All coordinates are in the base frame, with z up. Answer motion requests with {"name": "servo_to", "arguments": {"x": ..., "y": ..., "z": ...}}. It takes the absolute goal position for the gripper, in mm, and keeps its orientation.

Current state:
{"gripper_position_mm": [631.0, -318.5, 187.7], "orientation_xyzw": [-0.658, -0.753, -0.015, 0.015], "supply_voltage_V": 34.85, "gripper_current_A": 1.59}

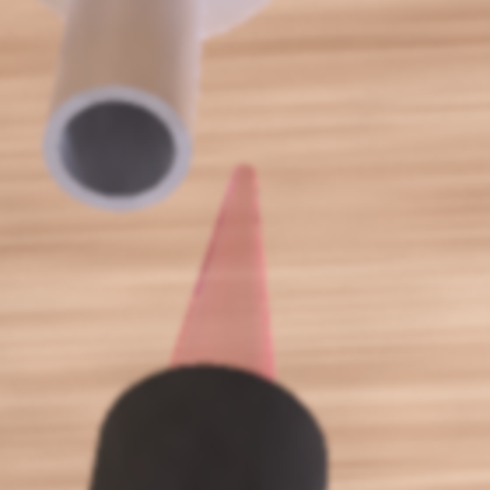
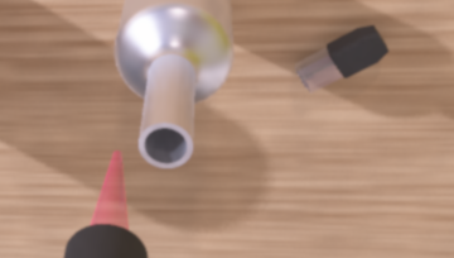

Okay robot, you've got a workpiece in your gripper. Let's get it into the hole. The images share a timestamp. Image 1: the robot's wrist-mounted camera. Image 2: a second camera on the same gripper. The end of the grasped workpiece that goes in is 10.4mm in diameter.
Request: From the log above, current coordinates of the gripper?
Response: [631.0, -318.5, 187.7]
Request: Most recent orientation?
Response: [-0.658, -0.753, -0.015, 0.015]
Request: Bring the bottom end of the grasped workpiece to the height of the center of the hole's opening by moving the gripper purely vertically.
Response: {"name": "servo_to", "arguments": {"x": 631.0, "y": -318.5, "z": 183.8}}
